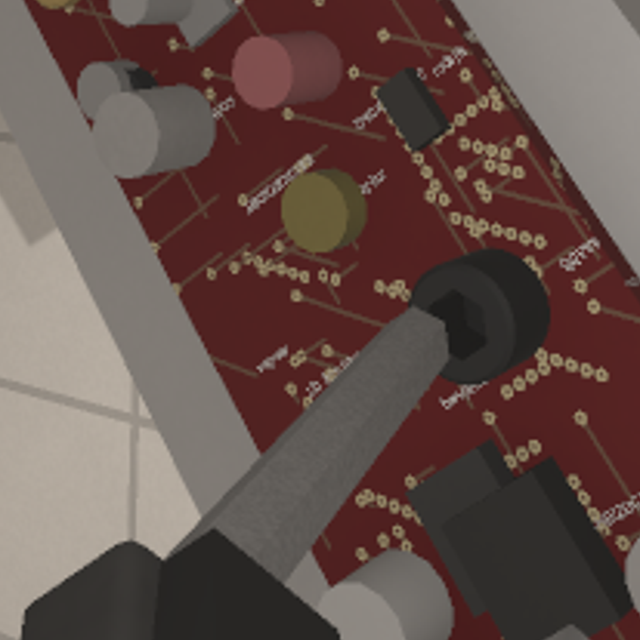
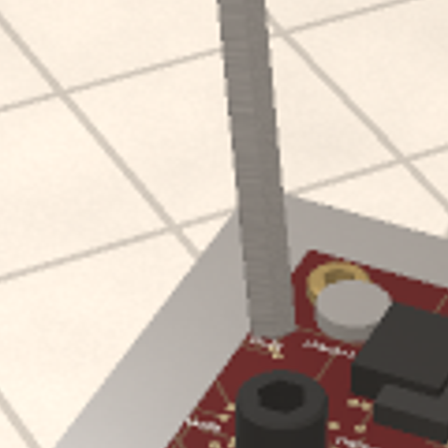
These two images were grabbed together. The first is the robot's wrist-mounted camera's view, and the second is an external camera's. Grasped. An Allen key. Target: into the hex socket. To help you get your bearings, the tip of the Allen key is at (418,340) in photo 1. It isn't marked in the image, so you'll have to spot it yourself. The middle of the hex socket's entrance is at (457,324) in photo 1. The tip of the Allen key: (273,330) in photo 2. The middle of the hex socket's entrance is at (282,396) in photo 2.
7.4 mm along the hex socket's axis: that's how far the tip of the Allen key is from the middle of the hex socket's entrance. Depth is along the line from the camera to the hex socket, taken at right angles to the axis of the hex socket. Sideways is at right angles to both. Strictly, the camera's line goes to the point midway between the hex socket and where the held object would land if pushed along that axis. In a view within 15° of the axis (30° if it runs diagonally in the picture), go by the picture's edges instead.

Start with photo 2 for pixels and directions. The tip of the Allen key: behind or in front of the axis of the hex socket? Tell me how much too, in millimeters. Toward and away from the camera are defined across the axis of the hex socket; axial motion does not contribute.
0.4 mm behind
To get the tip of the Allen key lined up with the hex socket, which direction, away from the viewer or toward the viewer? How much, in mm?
0.4 mm toward
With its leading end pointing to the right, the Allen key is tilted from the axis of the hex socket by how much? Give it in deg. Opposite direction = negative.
7
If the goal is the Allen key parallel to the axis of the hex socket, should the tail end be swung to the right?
yes
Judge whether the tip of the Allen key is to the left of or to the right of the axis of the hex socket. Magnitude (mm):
1.0 mm left
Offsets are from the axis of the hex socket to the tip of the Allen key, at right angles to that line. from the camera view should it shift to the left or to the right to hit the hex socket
to the right
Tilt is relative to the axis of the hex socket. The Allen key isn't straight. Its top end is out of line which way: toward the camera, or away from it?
away
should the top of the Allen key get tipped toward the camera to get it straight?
yes
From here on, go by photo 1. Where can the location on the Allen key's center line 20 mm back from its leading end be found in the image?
(332,442)
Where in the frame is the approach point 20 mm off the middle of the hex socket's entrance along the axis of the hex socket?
(304,396)
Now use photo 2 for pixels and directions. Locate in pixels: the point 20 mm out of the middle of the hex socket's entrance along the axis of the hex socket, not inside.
(288,219)
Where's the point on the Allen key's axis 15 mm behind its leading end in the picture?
(258,175)
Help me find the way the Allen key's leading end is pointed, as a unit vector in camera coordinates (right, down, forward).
[0.08, 0.90, 0.44]
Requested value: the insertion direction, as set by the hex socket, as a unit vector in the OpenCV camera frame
[-0.03, 0.77, 0.63]
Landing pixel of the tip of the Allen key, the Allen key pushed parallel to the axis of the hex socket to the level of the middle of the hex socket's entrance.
(271,393)
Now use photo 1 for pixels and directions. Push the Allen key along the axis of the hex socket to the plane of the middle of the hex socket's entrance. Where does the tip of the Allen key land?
(468,316)
